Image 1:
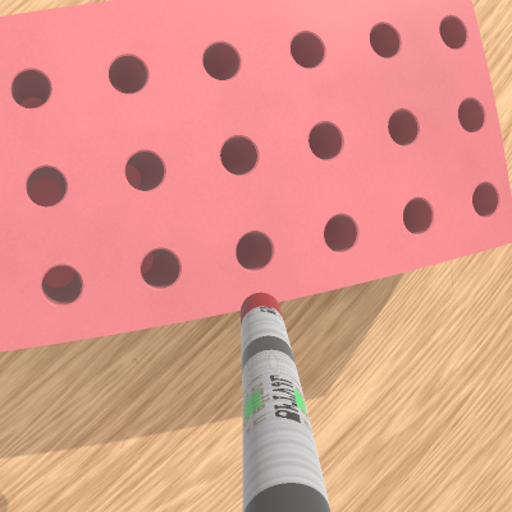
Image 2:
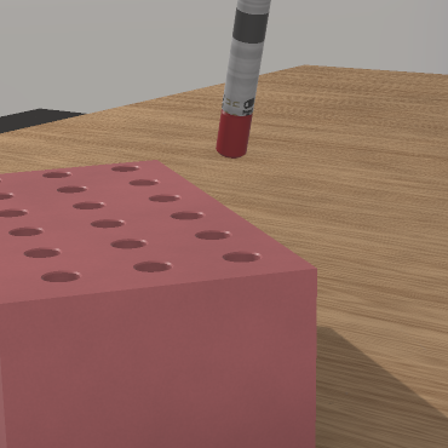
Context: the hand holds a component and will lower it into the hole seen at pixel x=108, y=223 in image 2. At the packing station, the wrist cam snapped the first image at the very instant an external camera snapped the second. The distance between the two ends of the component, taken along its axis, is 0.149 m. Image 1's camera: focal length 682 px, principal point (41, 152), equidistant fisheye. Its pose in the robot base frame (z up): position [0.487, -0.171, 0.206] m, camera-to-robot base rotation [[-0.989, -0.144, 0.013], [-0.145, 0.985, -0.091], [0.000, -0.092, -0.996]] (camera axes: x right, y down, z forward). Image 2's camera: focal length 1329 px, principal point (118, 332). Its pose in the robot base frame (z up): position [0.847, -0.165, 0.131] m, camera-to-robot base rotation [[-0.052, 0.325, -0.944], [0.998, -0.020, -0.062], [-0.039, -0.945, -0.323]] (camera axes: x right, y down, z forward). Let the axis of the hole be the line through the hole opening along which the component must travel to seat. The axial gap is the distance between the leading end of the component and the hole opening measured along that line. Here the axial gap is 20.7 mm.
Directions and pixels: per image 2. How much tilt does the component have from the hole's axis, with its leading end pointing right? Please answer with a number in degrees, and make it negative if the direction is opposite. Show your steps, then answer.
Leading end at (230, 152)
30 mm back along its center line: (244, 63)
If it were straight, that would be at (229, 56)
The difference has a component of 13.5 px right
At about 3.29 px/mm, that's 13.5 / 3.29 = 4.1 mm
Its rear end leans asin(4.1 / 30) = 8° that way, so its leading end points left
=> -8

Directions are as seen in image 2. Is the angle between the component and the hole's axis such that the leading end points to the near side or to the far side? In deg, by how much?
15° to the far side

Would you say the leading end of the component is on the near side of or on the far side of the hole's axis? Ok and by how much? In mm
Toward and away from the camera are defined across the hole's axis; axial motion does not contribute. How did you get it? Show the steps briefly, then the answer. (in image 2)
Image 2: leading end at (230, 152), hole at (108, 223)
Image 1: leading end at (260, 311), hole at (239, 155)
Let g be the gap along the axis, d the offset away from image 2's camera, and s the offset to the right in image 2
s ≈ 39.3 mm
In image 2 it looks 20.5 mm out along the axis: 0.97 g + 0.24 d - 0.01 s = 20.5
In image 1 it looks -5.4 mm out along the axis: 0.3 g + 0.88 d - 0.38 s = -5.4
Solving: g = 20.6 mm, d = 3.8 mm
=> 3.8 mm to the far side

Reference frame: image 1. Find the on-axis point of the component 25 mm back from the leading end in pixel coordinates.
(264, 340)

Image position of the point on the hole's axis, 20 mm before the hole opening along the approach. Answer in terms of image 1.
(262, 148)

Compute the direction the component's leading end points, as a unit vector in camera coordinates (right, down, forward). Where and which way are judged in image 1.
[0.27, -0.02, 0.96]

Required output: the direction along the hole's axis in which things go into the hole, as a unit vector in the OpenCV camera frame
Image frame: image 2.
[0.04, 0.95, 0.32]

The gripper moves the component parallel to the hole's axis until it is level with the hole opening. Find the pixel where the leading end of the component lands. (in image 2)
(231, 216)

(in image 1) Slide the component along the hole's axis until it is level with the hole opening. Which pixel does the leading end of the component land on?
(236, 301)
